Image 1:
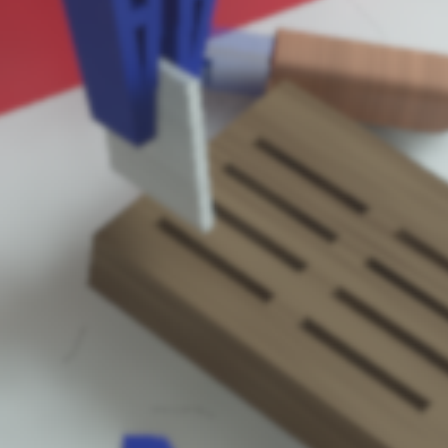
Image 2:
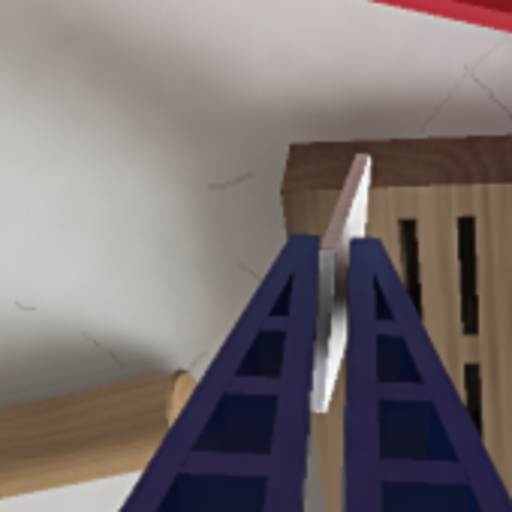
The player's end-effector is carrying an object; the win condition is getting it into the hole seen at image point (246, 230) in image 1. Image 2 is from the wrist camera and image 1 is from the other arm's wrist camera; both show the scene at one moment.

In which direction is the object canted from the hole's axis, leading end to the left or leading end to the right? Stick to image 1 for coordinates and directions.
right
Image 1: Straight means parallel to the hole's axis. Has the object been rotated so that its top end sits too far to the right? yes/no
no
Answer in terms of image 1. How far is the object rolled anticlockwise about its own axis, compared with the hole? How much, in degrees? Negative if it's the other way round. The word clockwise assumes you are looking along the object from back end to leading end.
-8
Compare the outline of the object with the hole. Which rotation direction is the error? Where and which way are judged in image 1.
Clockwise
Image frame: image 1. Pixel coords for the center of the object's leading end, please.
x=160, y=197
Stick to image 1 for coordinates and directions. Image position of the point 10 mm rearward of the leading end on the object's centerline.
x=154, y=154
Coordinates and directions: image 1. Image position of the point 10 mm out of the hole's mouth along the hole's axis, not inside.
x=255, y=191
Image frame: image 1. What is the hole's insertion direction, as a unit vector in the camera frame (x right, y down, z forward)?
[-0.07, 0.68, 0.73]
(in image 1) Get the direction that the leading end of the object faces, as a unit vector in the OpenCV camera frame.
[0.13, 0.73, 0.67]
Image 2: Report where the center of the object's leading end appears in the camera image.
x=358, y=224
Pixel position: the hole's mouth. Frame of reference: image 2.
x=411, y=279
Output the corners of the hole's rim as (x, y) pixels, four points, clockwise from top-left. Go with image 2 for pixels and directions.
x=397, y=218, x=416, y=217, x=424, y=336, x=407, y=336
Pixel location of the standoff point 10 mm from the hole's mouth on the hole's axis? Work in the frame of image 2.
x=410, y=320
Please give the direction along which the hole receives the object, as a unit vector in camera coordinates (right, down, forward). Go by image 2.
[0.05, -0.48, 0.88]
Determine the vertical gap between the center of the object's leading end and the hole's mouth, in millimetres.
3 mm
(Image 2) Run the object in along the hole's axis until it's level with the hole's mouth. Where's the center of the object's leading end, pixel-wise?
x=359, y=212
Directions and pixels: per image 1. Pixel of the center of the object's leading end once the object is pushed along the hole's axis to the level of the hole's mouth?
x=158, y=210
